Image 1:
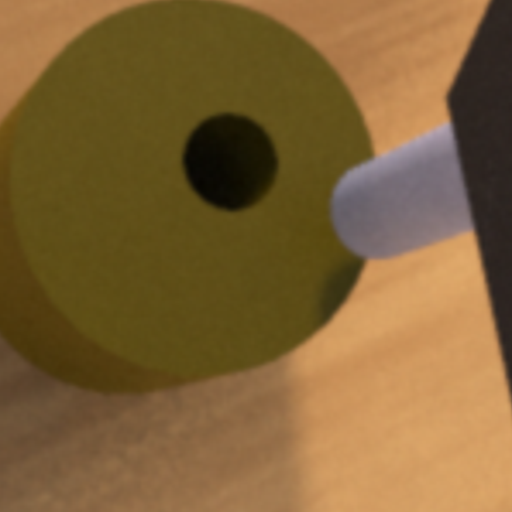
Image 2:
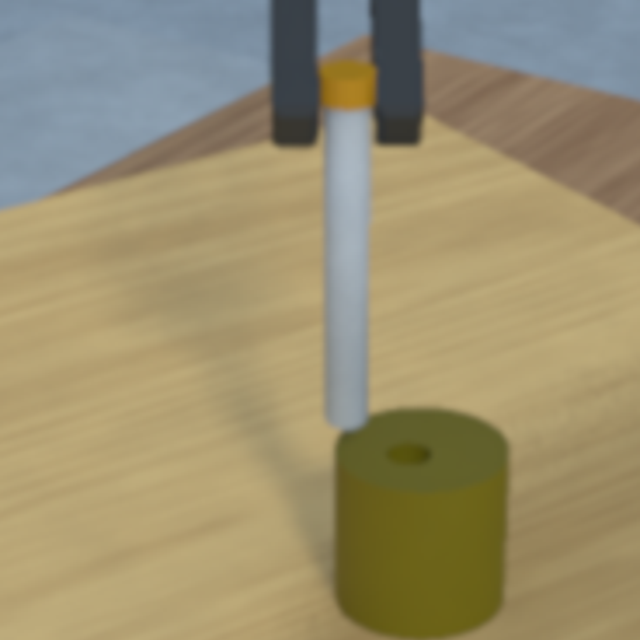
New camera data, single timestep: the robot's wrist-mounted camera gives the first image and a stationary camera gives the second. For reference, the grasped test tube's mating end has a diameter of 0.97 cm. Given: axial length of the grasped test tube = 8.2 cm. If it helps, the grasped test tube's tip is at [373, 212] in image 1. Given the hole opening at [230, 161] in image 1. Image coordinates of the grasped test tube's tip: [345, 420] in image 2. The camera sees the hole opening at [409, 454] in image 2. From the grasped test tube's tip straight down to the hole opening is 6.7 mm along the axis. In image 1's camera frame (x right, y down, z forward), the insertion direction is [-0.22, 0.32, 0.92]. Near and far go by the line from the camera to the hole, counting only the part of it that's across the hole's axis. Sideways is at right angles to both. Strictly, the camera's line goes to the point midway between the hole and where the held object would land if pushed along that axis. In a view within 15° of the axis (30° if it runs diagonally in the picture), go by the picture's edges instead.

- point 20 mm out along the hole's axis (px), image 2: [410, 374]
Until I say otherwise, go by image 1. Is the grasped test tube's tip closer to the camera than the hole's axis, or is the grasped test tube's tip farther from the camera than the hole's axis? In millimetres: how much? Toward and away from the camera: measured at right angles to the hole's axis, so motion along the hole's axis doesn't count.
9.1 mm farther
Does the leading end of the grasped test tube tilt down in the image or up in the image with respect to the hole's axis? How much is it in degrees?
0°
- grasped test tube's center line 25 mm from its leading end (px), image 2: [346, 318]
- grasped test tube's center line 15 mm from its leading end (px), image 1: [424, 191]
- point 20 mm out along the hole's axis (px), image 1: [283, 128]
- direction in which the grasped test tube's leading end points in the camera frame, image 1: [-0.22, 0.32, 0.92]
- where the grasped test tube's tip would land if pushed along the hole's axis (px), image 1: [353, 221]
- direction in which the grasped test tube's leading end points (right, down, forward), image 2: [-0.02, 0.88, 0.48]
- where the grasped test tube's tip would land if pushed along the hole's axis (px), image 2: [345, 446]
